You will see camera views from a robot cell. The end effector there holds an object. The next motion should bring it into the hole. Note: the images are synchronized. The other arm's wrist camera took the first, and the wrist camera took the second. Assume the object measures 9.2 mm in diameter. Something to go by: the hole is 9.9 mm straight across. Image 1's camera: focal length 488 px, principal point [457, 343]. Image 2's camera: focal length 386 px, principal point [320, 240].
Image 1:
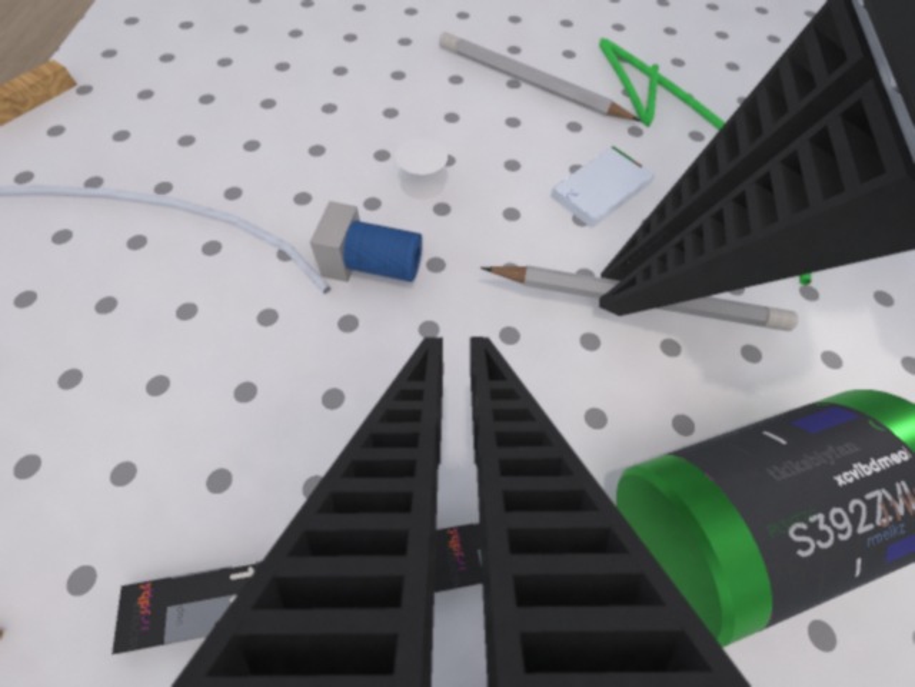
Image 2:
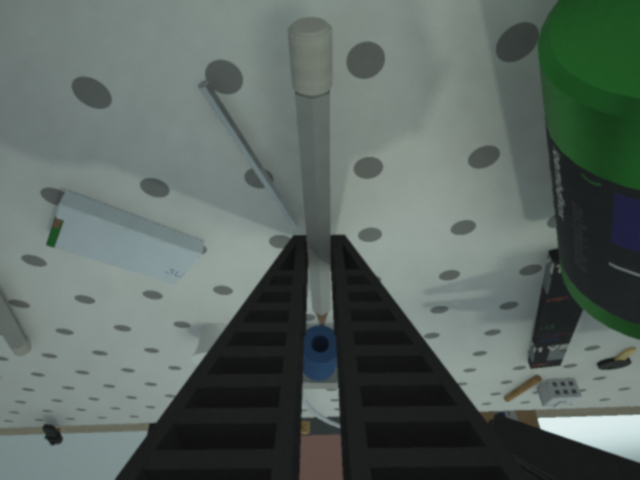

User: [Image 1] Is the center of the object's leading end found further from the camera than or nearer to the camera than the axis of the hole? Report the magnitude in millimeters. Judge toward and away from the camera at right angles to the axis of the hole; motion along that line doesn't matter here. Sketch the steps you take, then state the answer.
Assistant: Image 1: leading end at [480, 267], hole at [416, 258]
Image 2: leading end at [322, 325], hole at [320, 343]
Let g be the gap along the axis, d the offset away from image 1's camera, and s the offset downward in image 1
s ≈ -1.4 mm
In image 1 it looks 28.0 mm out along the axis: 0.98 g + 0.19 d = 28.0
In image 2 it looks 0.2 mm across the axis (right is positive): -0.68 d + 0.73 s = 0.2
Solving: g = 28.9 mm, d = -1.8 mm
Answer: 1.8 mm nearer
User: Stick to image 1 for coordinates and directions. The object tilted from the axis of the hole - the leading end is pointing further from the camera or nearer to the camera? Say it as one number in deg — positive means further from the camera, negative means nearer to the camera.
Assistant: -3
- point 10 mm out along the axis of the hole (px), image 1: [438, 262]
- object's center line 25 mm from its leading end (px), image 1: [536, 277]
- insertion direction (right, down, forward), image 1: [-0.98, -0.21, 0.07]
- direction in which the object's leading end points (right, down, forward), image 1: [-0.98, -0.17, 0.02]
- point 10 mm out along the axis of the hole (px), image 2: [320, 336]
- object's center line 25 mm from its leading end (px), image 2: [321, 300]
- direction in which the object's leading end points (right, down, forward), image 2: [0.02, 0.61, 0.79]
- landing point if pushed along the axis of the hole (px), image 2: [320, 347]
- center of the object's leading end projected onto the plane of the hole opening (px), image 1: [416, 254]
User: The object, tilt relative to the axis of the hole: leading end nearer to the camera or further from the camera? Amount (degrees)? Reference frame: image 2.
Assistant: 1 degree nearer
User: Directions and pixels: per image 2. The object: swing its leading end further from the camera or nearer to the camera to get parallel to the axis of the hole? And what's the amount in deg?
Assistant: 1 degree further
